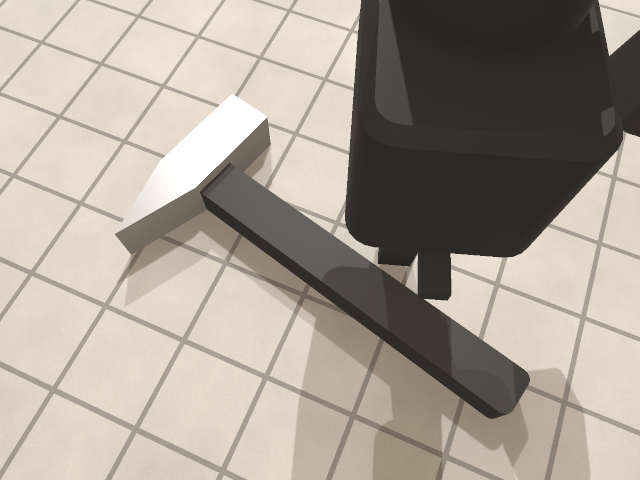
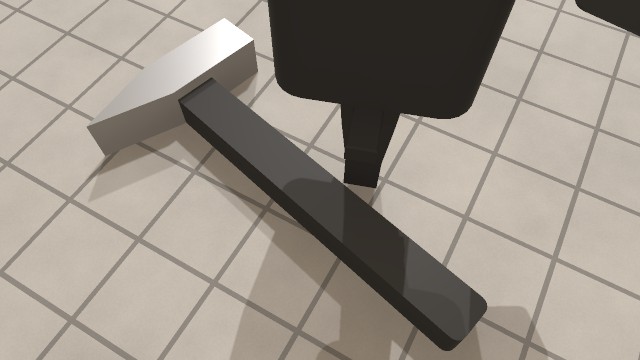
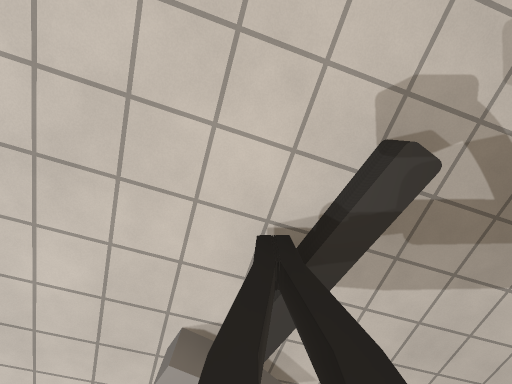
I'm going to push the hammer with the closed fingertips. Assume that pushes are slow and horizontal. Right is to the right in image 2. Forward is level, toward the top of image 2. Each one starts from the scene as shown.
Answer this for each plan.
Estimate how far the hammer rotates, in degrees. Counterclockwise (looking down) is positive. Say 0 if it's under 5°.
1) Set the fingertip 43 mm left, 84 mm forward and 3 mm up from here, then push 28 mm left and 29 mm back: 0
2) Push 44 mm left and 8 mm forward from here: -16
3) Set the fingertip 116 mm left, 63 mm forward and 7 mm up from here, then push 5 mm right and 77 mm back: 24
